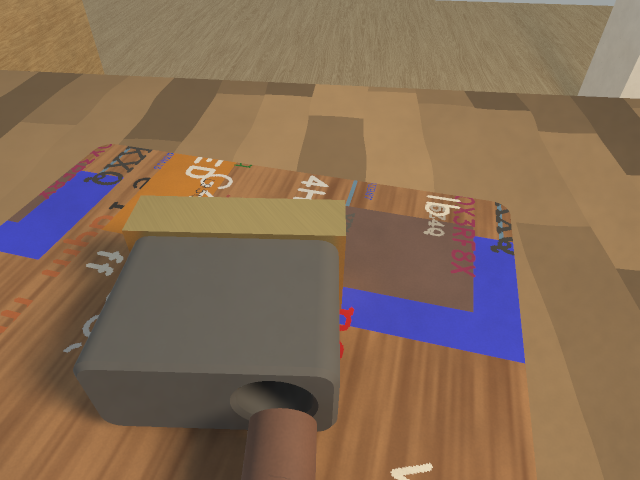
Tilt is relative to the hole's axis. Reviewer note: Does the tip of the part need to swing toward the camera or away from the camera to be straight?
The tip needs to swing 3° away from the camera.

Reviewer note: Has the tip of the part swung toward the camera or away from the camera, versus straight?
The tip has swung 3° toward the camera.

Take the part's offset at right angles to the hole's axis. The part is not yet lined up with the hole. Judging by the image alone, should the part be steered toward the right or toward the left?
Toward the left

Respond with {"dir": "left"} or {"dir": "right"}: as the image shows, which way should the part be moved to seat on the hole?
{"dir": "left"}

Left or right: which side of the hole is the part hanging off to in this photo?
right

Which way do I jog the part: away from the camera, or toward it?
away

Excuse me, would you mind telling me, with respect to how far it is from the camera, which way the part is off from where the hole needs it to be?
Too near the camera
